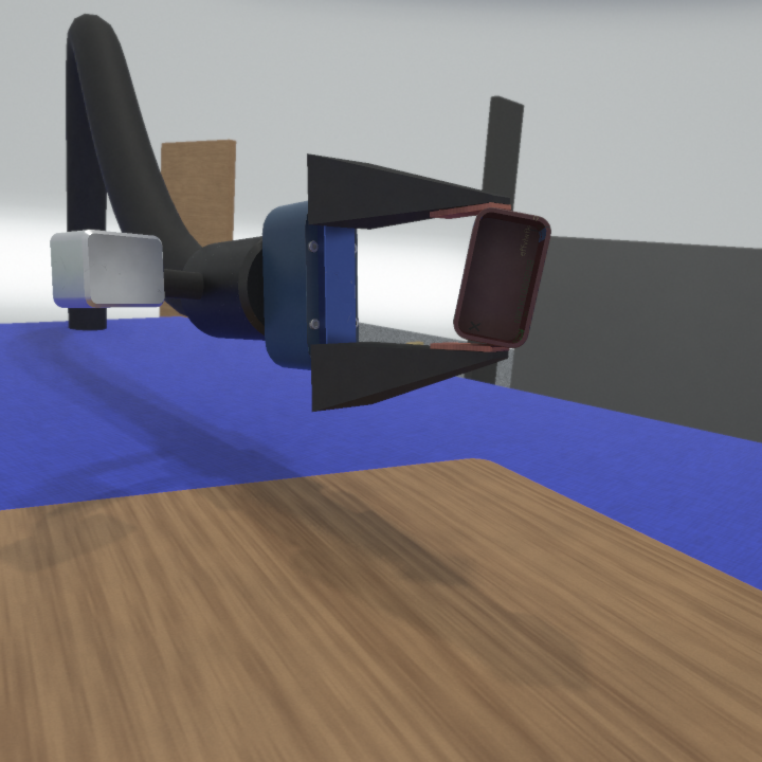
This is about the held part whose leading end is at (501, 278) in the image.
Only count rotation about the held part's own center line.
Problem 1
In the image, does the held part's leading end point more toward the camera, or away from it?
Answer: Toward
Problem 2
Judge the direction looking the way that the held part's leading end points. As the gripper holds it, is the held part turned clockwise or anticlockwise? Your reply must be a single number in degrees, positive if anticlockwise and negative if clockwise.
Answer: 11.8
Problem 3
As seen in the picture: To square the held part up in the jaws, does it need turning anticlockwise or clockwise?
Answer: Anticlockwise
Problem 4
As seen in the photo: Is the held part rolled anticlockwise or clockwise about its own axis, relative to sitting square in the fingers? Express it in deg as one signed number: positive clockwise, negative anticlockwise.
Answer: 11.8
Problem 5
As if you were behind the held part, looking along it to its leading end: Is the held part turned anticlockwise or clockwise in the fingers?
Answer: Anticlockwise
